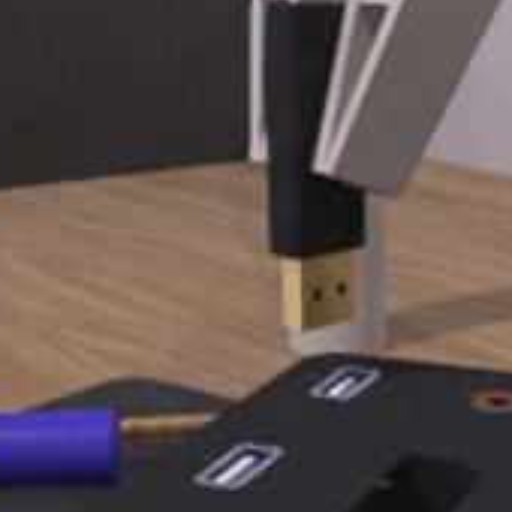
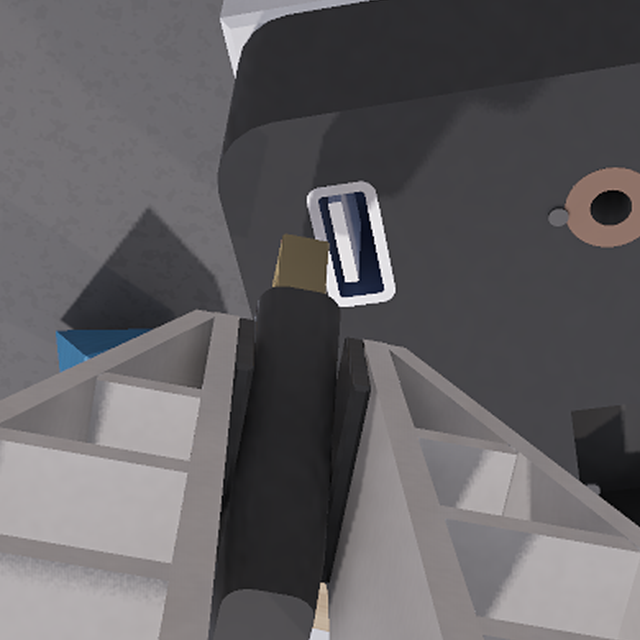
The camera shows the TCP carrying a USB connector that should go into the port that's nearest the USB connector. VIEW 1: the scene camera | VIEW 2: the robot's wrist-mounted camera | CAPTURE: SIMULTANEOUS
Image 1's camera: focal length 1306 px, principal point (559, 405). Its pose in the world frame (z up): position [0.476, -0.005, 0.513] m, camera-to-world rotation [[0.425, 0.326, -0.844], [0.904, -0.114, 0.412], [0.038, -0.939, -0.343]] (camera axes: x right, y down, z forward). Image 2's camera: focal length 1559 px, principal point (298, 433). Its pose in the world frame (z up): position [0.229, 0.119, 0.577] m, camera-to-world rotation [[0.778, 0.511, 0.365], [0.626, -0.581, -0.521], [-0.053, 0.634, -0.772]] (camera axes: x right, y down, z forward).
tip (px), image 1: (320, 323)
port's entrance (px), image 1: (345, 383)
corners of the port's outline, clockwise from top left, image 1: (316, 393), (347, 370), (373, 373), (344, 396)
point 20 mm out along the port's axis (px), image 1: (343, 262)
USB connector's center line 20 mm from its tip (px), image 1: (318, 200)
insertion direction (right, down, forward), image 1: [-0.04, 0.94, 0.34]
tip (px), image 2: (295, 288)
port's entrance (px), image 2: (351, 245)
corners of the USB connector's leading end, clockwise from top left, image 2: (283, 231), (330, 240), (307, 342), (262, 334)
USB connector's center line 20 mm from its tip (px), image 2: (281, 414)
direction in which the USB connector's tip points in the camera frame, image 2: [0.06, -0.62, 0.78]
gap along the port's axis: 9.1 mm
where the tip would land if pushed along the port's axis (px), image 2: (300, 238)
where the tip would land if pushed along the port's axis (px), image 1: (321, 376)
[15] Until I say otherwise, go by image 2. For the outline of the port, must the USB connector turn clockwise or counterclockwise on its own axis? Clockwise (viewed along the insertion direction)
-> counterclockwise
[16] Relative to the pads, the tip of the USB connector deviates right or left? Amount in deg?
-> 0 degrees
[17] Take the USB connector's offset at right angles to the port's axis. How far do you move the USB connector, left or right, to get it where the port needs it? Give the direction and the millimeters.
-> 5.3 mm right
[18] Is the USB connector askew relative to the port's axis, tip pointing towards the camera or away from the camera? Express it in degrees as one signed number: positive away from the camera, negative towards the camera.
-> 1
